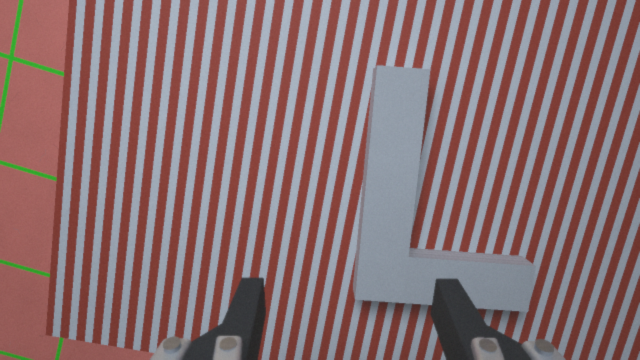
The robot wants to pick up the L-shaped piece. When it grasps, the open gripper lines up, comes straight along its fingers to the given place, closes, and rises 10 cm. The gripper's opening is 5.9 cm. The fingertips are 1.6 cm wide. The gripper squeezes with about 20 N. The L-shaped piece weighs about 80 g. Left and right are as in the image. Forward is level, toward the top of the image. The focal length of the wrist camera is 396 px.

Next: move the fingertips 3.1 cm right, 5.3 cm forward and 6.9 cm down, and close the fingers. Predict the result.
The fingers miss it, and close on air.
